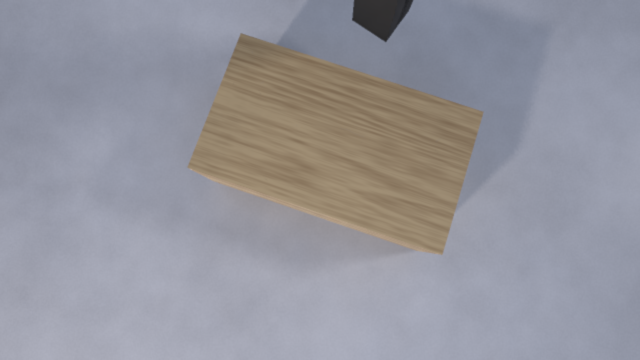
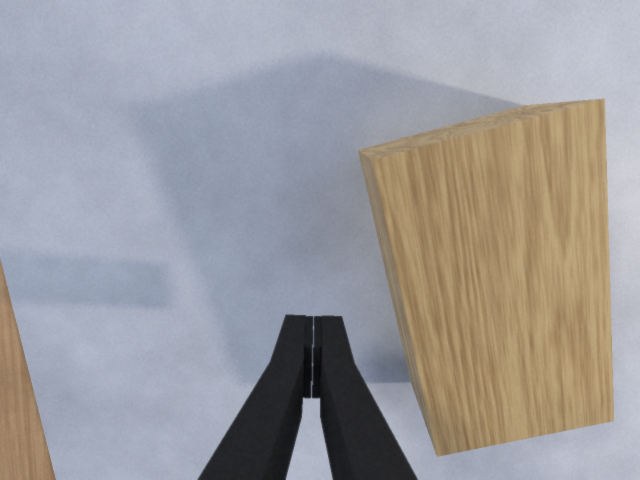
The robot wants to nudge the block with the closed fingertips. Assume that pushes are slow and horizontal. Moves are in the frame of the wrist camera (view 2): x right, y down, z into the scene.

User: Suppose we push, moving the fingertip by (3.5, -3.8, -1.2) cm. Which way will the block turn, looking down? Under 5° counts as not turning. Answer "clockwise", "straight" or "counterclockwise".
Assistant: clockwise

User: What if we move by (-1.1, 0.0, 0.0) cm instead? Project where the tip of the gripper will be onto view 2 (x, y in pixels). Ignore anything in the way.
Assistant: (280, 339)

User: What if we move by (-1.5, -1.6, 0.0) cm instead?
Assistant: (271, 293)
